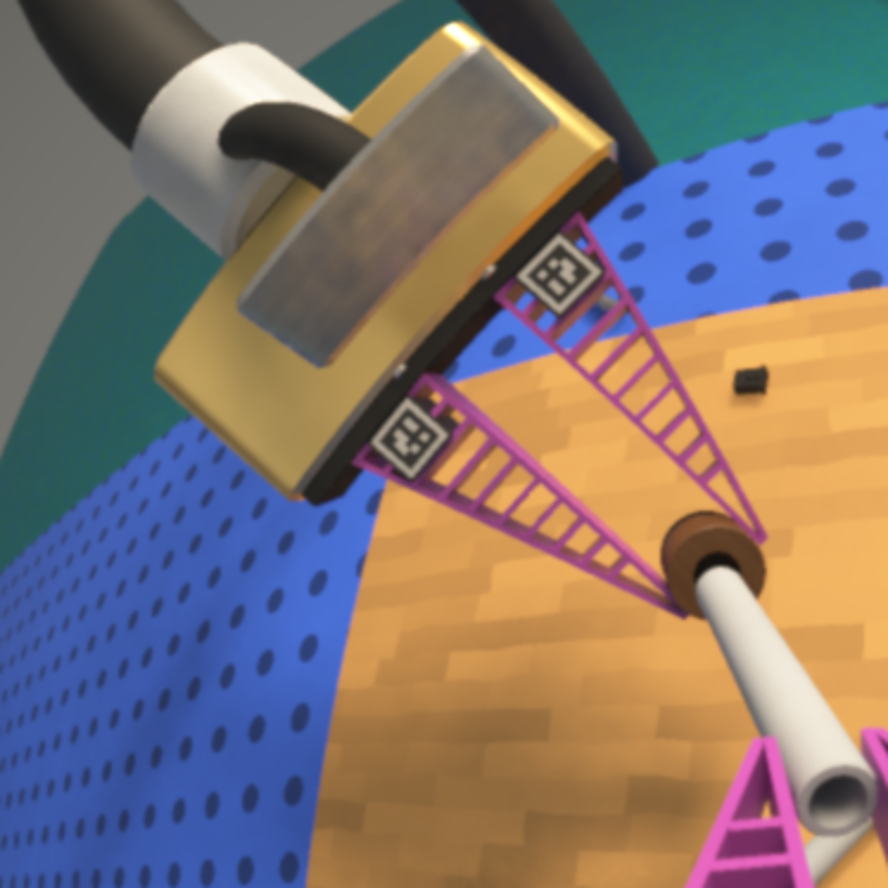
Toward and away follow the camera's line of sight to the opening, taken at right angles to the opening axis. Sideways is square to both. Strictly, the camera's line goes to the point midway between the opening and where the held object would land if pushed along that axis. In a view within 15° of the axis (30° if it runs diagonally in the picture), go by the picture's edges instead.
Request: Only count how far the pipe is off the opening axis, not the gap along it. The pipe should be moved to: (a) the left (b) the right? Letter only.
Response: b
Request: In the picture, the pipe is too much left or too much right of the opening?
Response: Too much left
